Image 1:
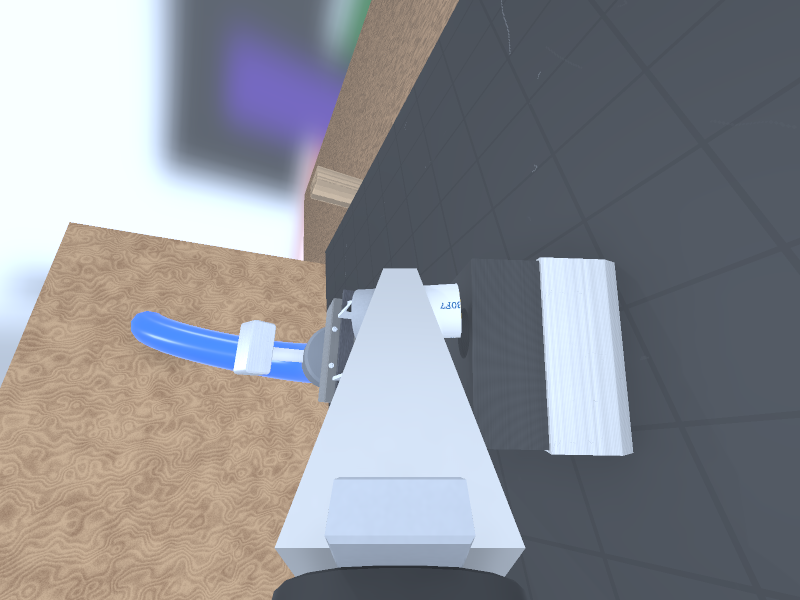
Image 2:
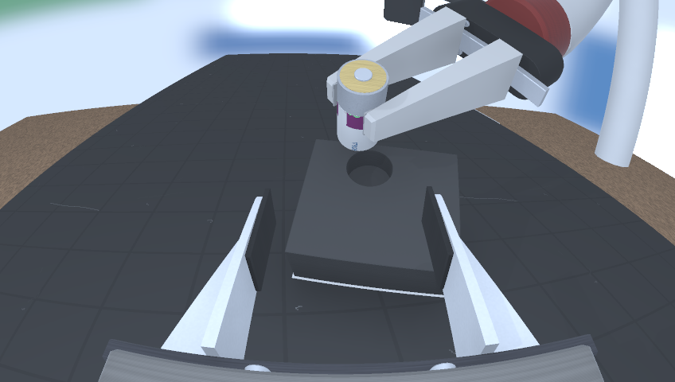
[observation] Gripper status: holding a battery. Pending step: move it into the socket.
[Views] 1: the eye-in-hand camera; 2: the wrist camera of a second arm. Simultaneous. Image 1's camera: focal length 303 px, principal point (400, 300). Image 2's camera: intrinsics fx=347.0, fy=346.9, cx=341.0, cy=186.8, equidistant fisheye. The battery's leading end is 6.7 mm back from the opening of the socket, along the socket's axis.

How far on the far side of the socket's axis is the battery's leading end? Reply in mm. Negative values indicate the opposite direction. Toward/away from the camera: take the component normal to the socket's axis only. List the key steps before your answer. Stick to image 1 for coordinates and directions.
Image 1: tip at (459, 310), socket at (463, 333)
Image 2: tip at (358, 133), socket at (369, 167)
Let g be the gap along the axis, d the offset away from image 1's camera, and s the offset downward in image 1
s ≈ -11.5 mm
In image 1 it looks 2.0 mm out along the axis: 0.97 g + 0.23 d + 0.01 s = 2.0
In image 2 it looks 20.5 mm out along the axis: 0.63 g - 0.76 d - 0.13 s = 20.5
Solving: g = 6.8 mm, d = -19.4 mm
Answer: -19.4

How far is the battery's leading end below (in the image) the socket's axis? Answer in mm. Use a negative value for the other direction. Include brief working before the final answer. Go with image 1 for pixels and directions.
Tip at (459, 310), socket at (463, 333)
Gap along the axis ≈ 6.7 mm
Pushed straight in, it lands at (472, 310)
Its miss has a component of 22.4 px up in the image
Scale that way ≈ 1.95 px/mm
Offset = 22.4 / 1.95 = 11.5 mm
Answer: -11.5

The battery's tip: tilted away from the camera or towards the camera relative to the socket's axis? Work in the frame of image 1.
Towards

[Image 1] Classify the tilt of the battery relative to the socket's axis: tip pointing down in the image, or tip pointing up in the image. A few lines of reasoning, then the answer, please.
Tip at (459, 310)
50 mm back along its center line: (357, 315)
If it were straight, that would be at (355, 307)
The difference has a component of 7.8 px down in the image
At about 2.04 px/mm, that's 7.8 / 2.04 = 3.8 mm
Its back end leans asin(3.8 / 50) = 4° that way, so its tip points up in the image
Answer: Up

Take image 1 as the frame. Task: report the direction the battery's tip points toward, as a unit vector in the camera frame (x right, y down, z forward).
[0.99, -0.06, -0.11]

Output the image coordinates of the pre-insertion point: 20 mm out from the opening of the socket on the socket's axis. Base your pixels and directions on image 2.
(370, 144)

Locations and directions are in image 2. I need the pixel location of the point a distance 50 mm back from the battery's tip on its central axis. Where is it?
(363, 75)

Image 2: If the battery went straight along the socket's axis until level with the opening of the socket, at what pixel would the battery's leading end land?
(358, 141)

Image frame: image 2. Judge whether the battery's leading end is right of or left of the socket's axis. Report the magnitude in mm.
Left, 7.4 mm
